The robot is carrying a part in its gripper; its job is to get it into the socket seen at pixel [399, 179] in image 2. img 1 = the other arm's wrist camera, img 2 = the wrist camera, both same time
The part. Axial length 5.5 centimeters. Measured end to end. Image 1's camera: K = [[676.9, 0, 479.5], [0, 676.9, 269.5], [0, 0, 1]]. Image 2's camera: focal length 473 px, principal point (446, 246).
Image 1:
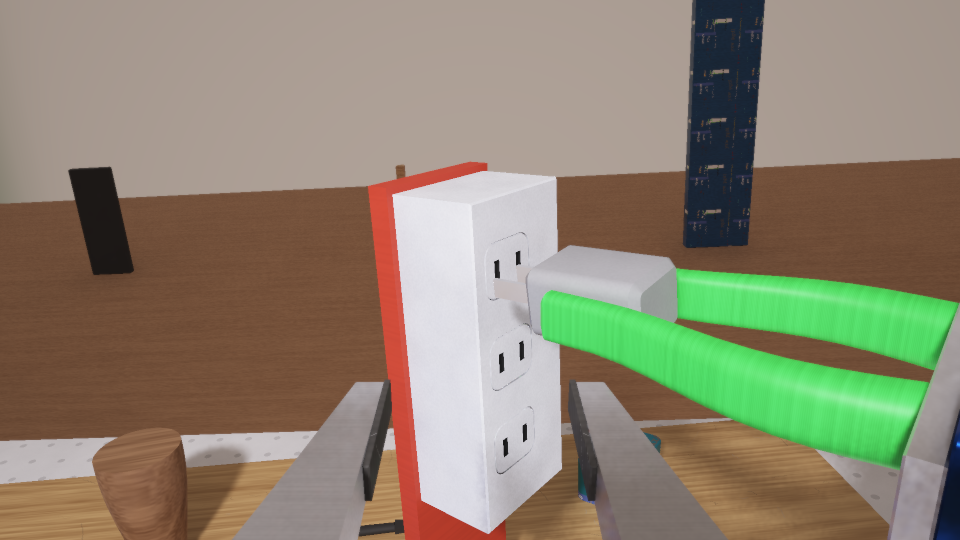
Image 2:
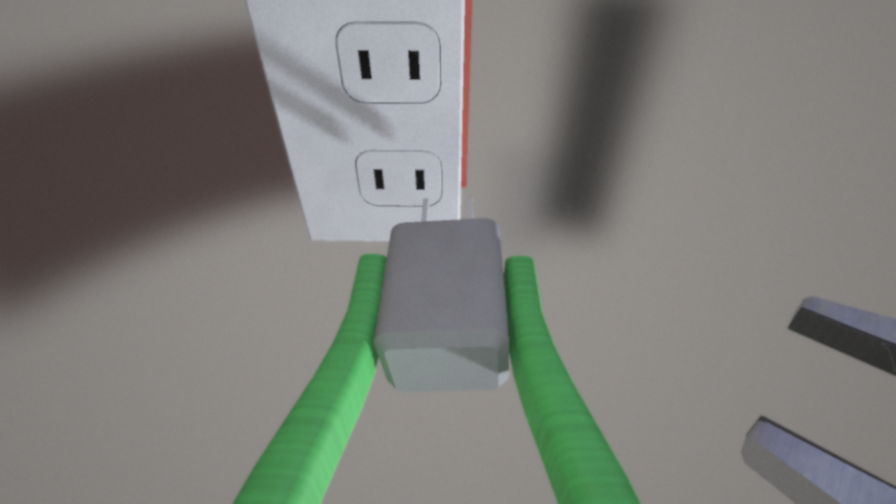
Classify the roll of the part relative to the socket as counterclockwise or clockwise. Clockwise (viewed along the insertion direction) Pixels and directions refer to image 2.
counterclockwise
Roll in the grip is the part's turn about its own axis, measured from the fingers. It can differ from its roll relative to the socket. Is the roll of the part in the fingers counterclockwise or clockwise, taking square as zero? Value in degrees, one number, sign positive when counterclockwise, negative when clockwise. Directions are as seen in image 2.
5
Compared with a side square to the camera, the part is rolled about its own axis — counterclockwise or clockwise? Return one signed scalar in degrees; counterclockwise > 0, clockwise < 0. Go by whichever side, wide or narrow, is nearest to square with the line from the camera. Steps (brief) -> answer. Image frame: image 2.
Across its tip, its midline runs from (424, 205) to (472, 203)
Square to the camera, that would run from (424, 203) to (472, 205)
So it's rolled about 6° counterclockwise
So: 6
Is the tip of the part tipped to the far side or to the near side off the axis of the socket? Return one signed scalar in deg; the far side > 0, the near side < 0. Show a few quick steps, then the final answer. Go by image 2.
If it were straight, the part would be seen about 38° from end-on
It's seen about 40° from end-on
Its rear end leans 40 - 38 = 2° to the far side, so its tip points to the near side
So: -2
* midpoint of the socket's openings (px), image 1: (507, 265)
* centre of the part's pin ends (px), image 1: (506, 280)
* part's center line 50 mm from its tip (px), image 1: (644, 304)
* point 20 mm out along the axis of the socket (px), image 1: (554, 274)
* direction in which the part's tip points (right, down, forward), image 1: [-0.77, -0.13, 0.62]
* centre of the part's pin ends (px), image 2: (448, 204)
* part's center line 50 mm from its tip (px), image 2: (444, 351)
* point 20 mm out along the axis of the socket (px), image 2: (392, 221)
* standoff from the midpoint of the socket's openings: 10.8 mm
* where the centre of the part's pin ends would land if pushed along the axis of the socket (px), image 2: (449, 182)
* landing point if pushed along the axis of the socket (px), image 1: (480, 275)
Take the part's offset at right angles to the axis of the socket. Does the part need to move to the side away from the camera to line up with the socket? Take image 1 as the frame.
Yes
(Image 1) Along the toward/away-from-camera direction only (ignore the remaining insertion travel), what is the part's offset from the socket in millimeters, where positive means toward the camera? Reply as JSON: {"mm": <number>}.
{"mm": 14.5}
